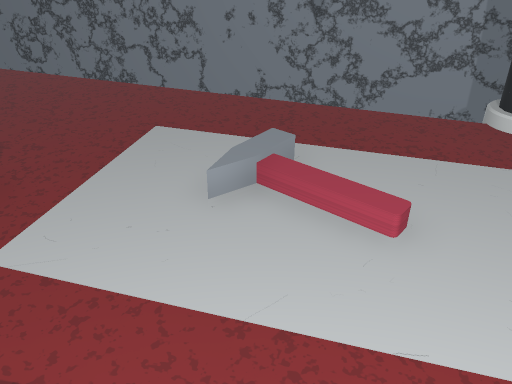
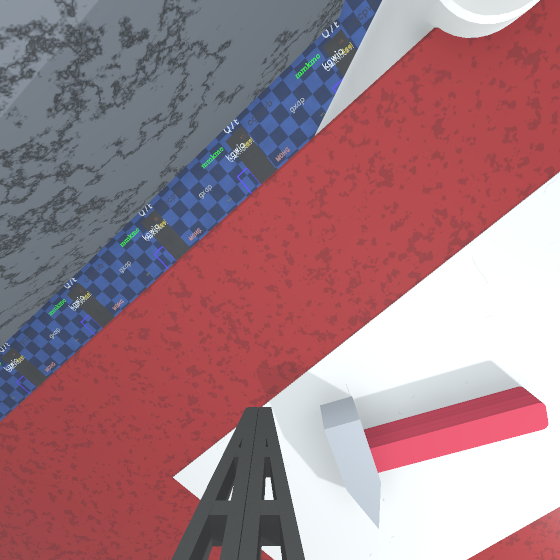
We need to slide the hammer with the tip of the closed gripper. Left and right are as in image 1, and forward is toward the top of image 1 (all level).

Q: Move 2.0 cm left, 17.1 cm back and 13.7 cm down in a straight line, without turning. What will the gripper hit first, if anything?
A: Nothing
